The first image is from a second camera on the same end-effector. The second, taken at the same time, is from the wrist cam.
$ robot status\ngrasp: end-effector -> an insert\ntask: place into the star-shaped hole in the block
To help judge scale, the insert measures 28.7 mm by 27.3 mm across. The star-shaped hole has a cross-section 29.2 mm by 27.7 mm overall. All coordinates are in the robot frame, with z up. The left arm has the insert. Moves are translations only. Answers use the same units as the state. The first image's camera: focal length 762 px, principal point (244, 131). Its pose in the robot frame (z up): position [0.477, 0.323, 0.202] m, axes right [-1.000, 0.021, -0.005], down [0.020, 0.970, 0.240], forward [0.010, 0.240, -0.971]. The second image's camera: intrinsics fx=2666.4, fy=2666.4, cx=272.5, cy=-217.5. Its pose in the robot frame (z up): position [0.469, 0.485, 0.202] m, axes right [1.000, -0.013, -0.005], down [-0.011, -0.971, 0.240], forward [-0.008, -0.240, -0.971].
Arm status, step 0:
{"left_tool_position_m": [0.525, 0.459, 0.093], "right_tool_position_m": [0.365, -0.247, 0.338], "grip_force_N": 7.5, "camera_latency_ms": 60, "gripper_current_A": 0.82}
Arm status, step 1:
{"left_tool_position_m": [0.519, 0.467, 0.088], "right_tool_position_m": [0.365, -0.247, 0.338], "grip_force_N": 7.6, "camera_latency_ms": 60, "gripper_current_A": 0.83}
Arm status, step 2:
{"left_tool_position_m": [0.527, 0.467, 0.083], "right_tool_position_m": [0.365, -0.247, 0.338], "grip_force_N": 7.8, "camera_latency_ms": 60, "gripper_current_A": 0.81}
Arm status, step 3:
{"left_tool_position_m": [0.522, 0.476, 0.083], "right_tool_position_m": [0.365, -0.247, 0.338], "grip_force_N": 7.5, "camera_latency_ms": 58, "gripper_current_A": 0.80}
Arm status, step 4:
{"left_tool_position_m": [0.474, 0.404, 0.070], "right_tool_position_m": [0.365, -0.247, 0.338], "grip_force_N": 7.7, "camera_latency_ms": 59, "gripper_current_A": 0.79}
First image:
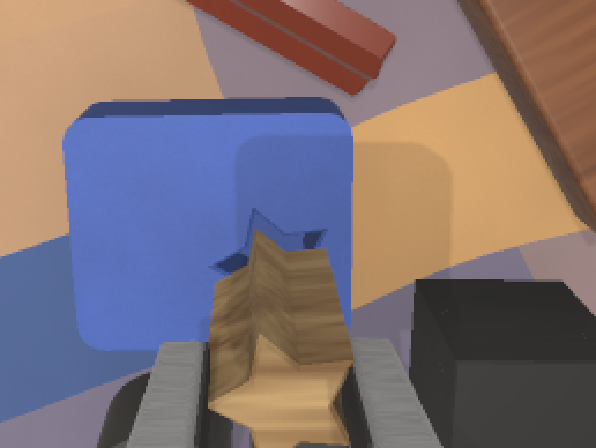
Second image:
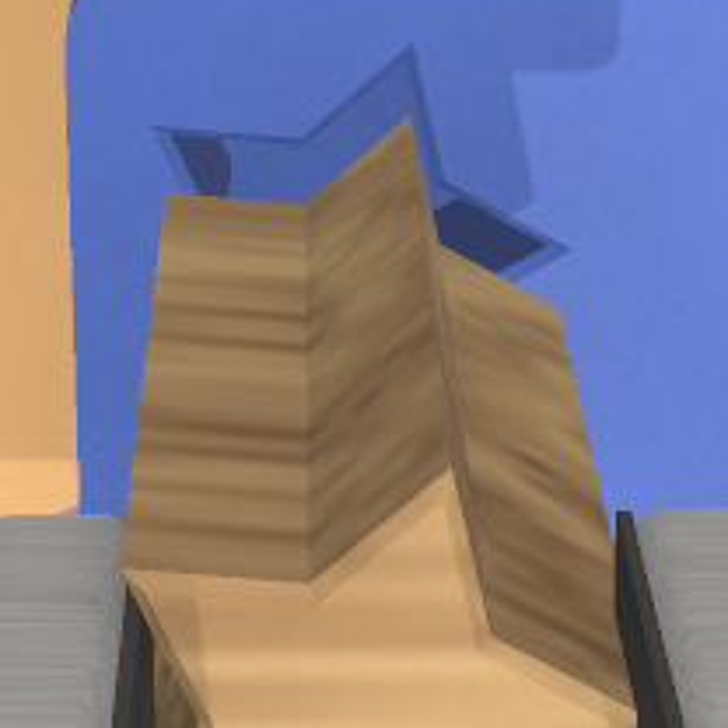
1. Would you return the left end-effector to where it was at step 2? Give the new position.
[0.527, 0.467, 0.083]

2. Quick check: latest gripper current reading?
0.79 A

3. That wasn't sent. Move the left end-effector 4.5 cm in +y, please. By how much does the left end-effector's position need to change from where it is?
[0.000, 0.045, 0.000]
